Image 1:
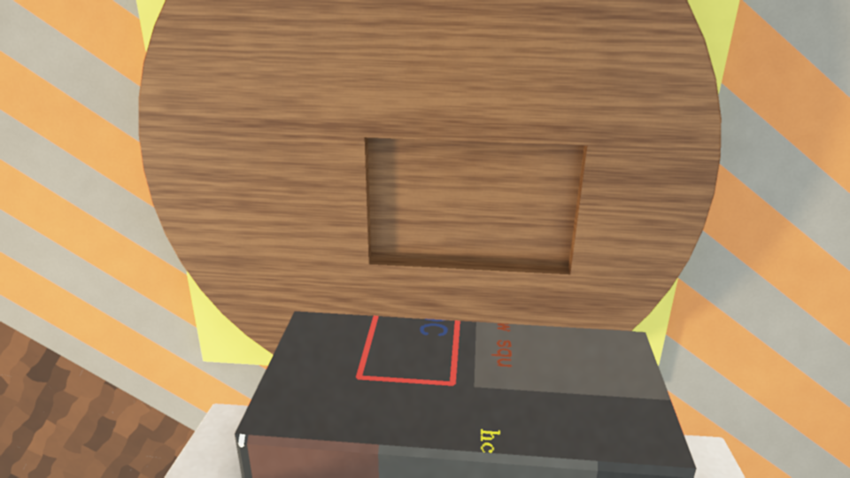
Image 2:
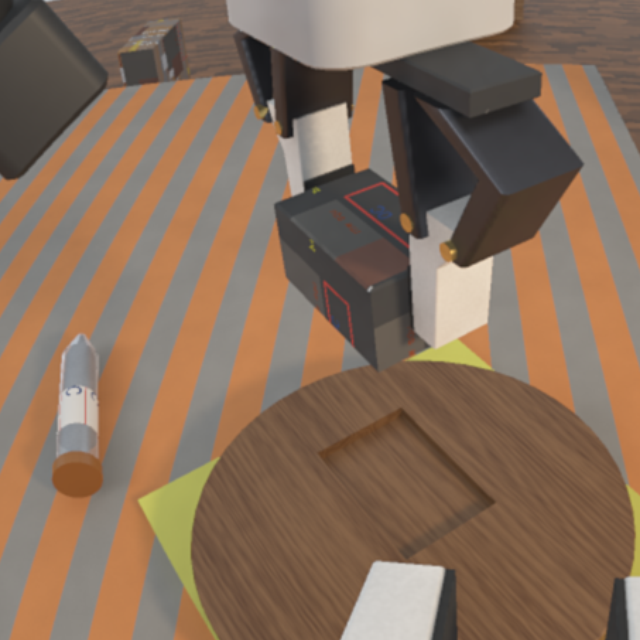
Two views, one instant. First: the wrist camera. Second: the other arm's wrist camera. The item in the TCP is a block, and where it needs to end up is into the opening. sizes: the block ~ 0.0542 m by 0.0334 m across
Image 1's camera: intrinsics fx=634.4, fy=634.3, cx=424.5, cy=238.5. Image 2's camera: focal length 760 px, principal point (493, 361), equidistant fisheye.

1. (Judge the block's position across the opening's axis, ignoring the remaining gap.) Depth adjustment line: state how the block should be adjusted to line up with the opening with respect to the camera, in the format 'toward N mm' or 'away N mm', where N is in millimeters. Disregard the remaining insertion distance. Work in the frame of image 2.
away 1.5 mm

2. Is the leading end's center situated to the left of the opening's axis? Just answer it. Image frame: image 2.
yes

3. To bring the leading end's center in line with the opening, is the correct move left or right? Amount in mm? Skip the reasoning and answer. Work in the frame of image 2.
3.1 mm right
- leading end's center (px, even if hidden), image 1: (462, 401)
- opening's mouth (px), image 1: (471, 208)
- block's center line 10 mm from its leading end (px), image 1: (460, 445)
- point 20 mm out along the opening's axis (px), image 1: (469, 239)
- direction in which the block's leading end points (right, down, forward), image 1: [0.09, -0.45, 0.89]
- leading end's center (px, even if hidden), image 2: (376, 300)
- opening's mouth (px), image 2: (403, 477)
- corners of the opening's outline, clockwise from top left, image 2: (316, 452), (401, 407), (496, 502), (406, 559)
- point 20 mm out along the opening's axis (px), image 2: (399, 443)
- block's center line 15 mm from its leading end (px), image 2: (372, 259)
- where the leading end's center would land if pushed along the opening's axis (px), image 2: (395, 481)
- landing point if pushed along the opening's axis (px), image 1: (472, 197)
